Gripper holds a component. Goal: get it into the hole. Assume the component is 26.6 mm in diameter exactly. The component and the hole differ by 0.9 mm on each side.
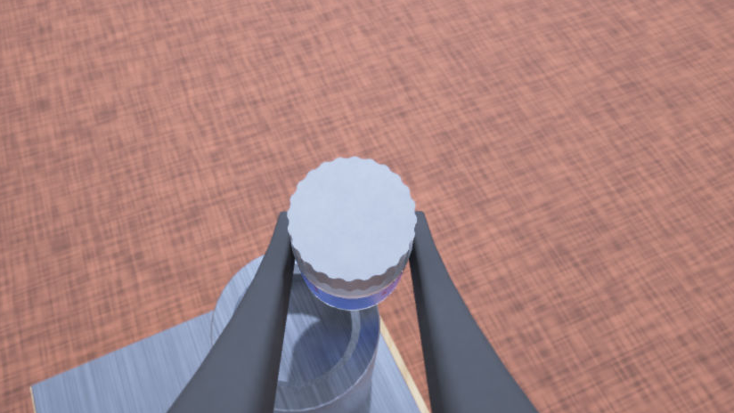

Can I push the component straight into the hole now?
No. Swing the component's upper end 2 degrees right and 13 degrees to the far side, pivoting on its bottom. Shift the component 15.2 mm left and 14.3 mm to the near side. Then slide it straight in.
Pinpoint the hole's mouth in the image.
[295, 322]
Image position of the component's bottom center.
[352, 259]
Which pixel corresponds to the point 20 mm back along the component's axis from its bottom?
[351, 241]
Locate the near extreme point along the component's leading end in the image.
[355, 303]
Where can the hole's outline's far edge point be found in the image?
[294, 270]
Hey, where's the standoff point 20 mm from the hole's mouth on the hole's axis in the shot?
[290, 292]
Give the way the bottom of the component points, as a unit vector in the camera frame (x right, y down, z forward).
[0.00, 0.32, 0.95]
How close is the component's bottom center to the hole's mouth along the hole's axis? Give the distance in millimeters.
4.4 mm
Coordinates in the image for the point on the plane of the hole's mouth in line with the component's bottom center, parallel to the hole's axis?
[351, 266]
